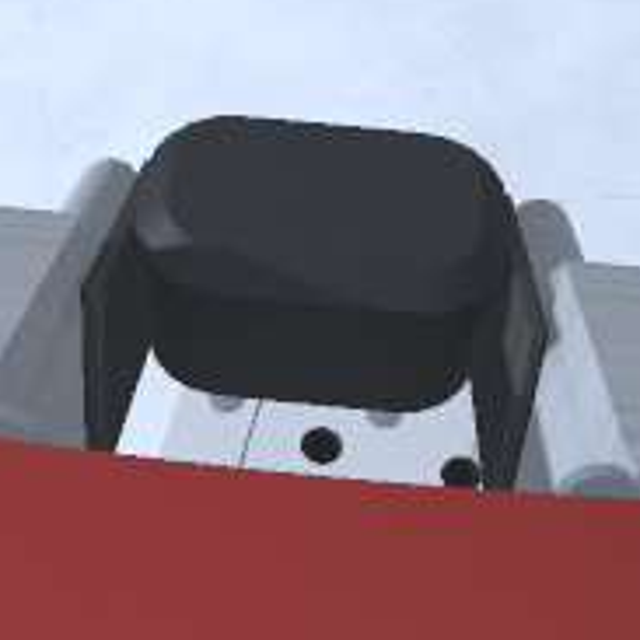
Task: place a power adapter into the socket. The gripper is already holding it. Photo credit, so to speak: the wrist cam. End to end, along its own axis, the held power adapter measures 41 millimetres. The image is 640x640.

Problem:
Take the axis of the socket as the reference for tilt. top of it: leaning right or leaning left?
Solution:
right
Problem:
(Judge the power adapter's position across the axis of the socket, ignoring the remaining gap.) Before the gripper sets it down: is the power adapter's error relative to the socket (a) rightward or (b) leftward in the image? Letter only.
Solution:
b
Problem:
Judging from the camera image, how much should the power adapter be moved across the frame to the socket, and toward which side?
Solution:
11.6 mm toward the right
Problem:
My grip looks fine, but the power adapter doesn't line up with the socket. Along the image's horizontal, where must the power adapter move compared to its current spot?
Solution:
To the right of it.
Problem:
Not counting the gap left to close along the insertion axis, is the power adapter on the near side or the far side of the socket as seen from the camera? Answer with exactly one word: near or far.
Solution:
near
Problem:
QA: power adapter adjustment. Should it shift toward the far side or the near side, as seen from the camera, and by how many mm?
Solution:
Far side, 1.7 mm
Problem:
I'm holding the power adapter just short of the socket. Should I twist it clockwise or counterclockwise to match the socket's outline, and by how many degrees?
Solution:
Clockwise, 9 degrees.
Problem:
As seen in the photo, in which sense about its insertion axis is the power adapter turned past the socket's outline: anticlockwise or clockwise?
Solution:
anticlockwise
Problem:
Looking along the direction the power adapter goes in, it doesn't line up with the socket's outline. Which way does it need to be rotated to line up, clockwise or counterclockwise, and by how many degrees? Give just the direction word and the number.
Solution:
clockwise 9
